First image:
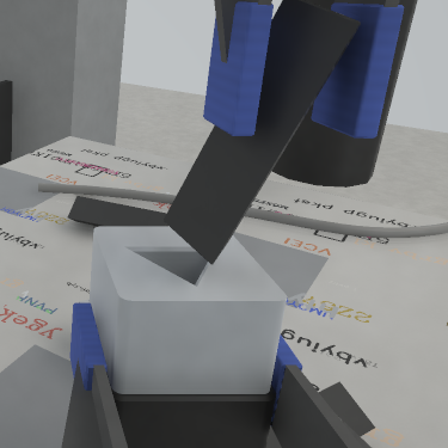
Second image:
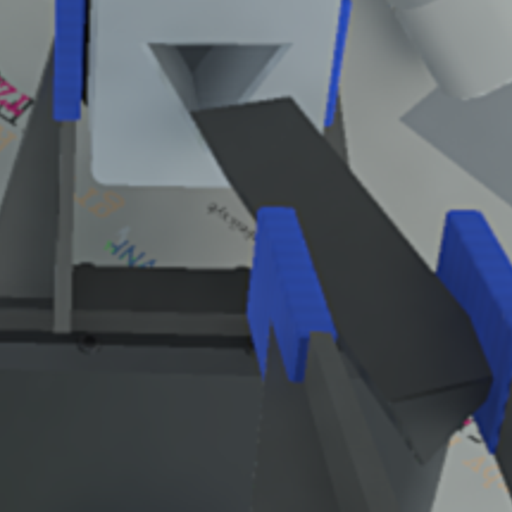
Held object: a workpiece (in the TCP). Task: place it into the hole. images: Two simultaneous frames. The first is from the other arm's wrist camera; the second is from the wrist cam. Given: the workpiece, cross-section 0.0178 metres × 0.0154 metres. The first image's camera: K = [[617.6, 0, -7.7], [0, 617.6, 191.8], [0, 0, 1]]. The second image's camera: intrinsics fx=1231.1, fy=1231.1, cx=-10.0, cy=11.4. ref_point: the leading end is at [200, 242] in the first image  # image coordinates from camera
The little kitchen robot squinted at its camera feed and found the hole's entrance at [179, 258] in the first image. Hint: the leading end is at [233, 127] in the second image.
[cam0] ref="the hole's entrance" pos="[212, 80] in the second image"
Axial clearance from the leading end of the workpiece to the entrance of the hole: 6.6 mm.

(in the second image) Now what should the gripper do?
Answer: Tilt the workpiece's back end 16° to the left and 12° nearer to the camera, pivoting on its leading end. Shift the workpiece 2 mm to the left and 5 mm nearer to the camera. Then slide it straight in.
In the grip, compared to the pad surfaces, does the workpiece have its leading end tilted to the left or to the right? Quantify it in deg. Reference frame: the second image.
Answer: left, 18°
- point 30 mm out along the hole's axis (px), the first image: [192, 143]
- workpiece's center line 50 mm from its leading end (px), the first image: [315, 47]
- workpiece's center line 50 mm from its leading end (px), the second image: [408, 368]
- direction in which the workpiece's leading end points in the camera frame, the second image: [-0.29, -0.53, 0.80]
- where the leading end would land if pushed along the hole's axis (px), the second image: [228, 106]
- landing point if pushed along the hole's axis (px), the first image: [197, 267]
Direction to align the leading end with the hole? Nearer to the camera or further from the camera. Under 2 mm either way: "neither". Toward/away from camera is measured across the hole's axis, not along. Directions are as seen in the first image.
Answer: further
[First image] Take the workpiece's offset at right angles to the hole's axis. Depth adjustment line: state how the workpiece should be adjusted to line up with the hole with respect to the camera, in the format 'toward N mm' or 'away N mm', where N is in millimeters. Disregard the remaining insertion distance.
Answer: away 3 mm
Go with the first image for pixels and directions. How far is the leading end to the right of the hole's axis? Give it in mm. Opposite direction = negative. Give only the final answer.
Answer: +4
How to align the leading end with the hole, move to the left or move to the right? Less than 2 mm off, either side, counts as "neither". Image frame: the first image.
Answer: left
